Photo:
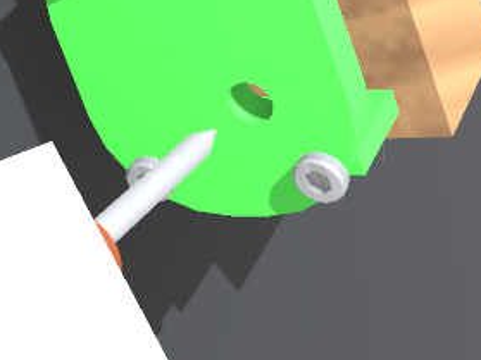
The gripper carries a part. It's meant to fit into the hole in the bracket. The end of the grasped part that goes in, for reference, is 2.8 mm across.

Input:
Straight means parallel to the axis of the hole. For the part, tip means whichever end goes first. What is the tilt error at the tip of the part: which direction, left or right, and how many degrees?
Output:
Right, 7°
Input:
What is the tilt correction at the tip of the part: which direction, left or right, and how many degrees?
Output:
Left, 7°
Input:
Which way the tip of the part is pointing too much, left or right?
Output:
It points too much to the right.
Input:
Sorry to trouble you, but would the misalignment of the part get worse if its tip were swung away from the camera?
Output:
Yes
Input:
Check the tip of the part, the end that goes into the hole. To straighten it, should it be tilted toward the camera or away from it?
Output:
Toward the camera
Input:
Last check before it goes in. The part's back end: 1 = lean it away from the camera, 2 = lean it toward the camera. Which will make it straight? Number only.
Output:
1
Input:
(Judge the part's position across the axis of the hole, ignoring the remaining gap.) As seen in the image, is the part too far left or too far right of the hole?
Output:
Too far left
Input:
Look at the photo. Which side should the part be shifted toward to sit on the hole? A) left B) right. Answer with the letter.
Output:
B
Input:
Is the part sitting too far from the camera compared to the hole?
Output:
No
